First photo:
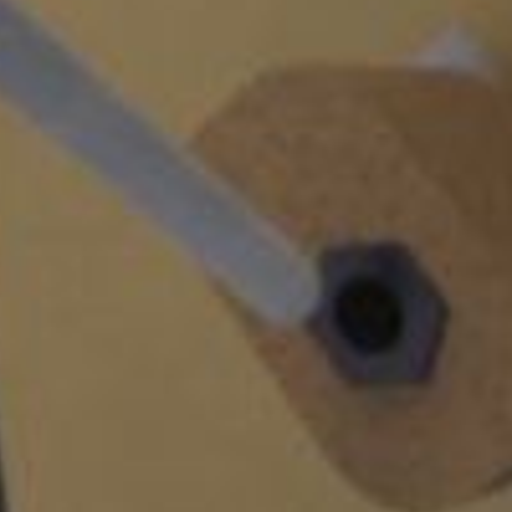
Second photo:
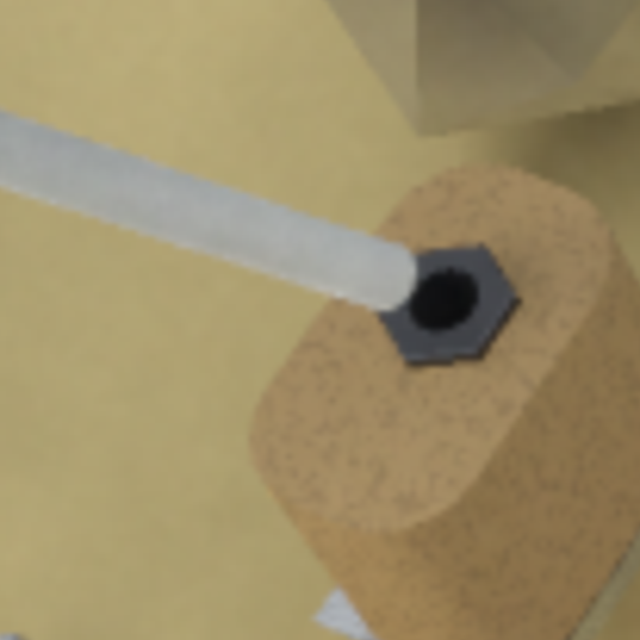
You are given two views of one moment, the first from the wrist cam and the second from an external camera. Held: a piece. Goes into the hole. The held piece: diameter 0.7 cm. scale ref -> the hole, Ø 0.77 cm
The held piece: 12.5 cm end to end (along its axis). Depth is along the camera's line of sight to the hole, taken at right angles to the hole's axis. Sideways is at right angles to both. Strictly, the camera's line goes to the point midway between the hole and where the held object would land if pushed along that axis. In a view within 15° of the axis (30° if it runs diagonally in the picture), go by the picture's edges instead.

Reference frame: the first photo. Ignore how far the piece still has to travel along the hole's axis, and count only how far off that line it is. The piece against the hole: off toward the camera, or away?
away

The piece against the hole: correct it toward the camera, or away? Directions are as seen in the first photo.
toward the camera

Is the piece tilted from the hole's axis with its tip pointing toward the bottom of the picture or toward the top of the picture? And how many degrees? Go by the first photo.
Down, 26°

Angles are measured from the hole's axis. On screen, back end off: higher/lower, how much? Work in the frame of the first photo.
Higher, 26°
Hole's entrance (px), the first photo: [367, 315]
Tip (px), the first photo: [287, 289]
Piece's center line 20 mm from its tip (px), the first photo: [182, 199]
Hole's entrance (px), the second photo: [443, 300]
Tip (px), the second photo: [390, 278]
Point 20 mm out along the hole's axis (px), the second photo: [385, 205]
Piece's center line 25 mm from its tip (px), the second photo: [216, 220]
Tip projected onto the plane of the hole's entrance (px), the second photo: [423, 330]
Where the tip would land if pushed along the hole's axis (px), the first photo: [342, 280]
